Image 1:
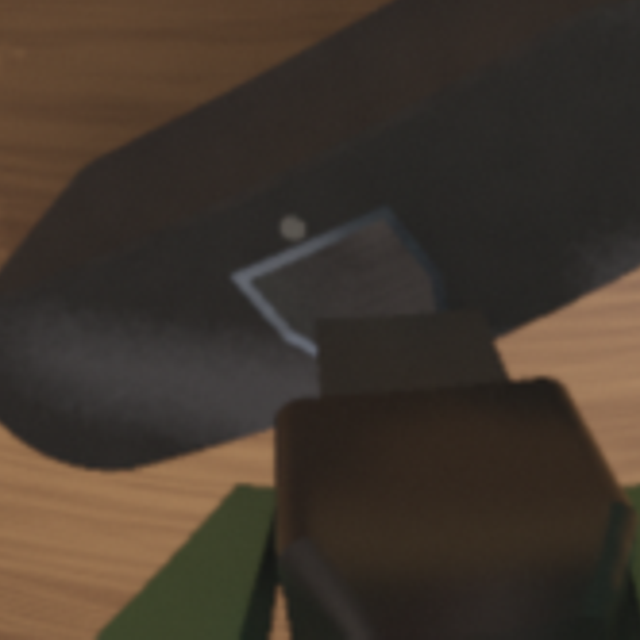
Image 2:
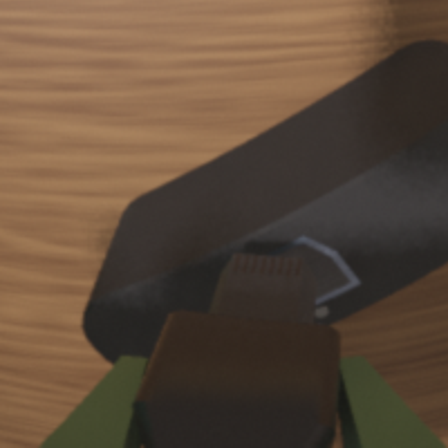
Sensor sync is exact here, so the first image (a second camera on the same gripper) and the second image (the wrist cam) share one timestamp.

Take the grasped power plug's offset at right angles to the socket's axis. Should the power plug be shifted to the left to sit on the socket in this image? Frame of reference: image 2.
No
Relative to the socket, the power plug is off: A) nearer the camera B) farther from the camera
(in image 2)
A
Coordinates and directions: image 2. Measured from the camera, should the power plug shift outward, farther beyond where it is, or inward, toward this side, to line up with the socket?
Outward
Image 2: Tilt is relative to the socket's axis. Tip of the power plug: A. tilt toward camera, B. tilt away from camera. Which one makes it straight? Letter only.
B
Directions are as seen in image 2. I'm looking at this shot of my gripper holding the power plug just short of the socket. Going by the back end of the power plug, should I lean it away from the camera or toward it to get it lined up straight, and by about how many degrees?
Toward the camera, 4°
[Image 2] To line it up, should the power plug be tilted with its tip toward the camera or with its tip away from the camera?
Tilt it 4° with its tip away from the camera.
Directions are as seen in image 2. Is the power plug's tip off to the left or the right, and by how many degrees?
The right, 10°
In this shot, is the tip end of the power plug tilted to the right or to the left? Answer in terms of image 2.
It's tilted to the right.
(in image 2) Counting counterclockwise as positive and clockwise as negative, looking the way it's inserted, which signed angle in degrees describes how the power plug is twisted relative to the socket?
-32°
